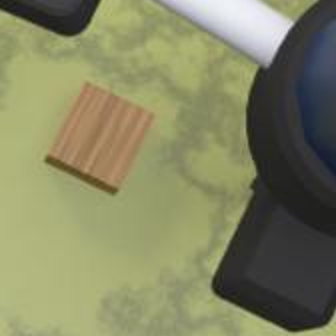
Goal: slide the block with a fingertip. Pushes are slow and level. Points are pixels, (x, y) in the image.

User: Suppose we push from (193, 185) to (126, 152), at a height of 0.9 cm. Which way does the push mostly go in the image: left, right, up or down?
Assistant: left

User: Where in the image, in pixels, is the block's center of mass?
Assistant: (99, 138)

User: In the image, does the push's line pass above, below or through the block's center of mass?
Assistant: Through it

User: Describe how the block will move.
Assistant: It slides along with almost no turn.
